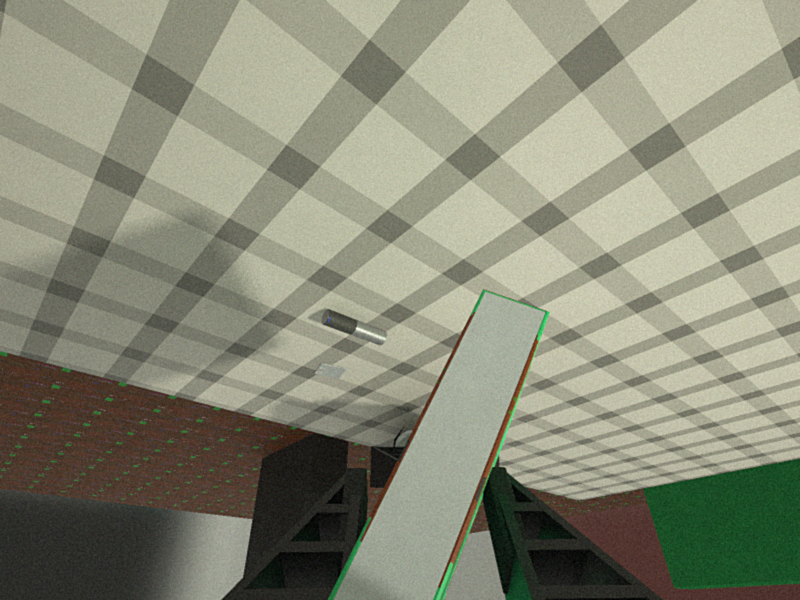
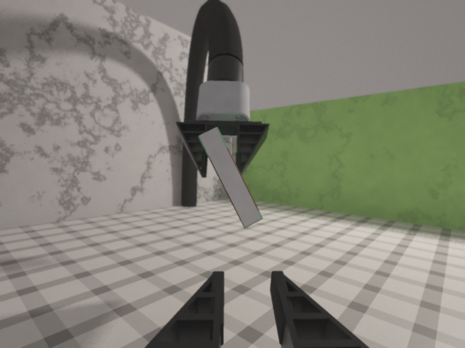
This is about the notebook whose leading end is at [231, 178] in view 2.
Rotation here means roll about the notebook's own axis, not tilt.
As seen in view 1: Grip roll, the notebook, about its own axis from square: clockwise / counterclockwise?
clockwise
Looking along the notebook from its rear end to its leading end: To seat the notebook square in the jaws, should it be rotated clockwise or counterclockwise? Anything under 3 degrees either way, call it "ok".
counterclockwise
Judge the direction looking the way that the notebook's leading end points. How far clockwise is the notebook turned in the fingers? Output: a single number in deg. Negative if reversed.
27.8
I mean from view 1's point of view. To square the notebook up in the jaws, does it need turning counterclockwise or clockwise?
counterclockwise
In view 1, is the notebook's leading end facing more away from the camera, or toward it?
away
